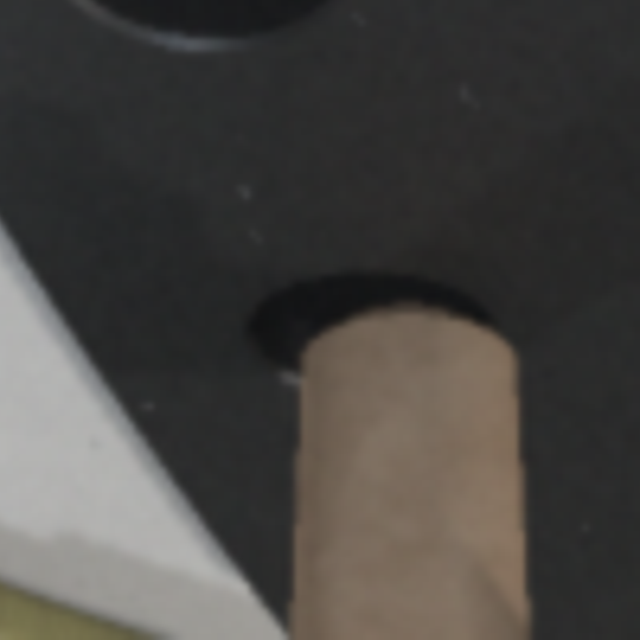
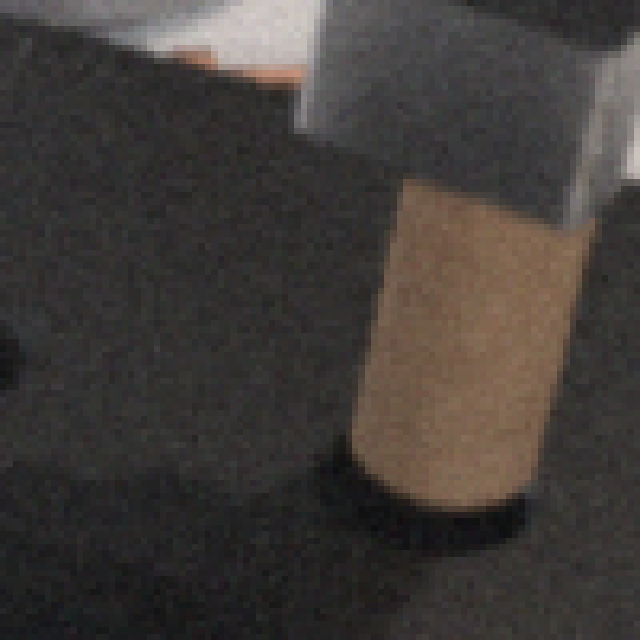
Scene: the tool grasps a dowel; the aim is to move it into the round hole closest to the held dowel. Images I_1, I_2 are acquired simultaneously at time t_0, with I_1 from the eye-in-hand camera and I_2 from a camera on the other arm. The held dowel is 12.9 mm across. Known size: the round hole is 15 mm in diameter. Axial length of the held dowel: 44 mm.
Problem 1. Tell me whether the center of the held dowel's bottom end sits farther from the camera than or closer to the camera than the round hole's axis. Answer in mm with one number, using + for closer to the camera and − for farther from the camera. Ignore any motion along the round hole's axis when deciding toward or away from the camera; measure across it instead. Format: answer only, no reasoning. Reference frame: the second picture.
-2
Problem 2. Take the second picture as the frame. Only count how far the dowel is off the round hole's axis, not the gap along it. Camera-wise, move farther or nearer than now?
Nearer
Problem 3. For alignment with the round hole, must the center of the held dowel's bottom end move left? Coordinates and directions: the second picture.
Yes
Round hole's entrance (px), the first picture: [371, 339]
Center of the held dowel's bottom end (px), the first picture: [409, 341]
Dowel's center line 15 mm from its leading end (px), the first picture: [409, 547]
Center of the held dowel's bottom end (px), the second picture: [437, 473]
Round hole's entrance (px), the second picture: [422, 489]
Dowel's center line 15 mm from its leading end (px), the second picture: [478, 295]
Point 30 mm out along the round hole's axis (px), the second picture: [505, 122]
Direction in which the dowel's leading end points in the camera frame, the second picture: [-0.05, 0.76, 0.64]
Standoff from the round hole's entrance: 0 mm
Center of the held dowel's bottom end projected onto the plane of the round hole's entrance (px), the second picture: [437, 475]
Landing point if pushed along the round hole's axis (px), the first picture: [409, 339]
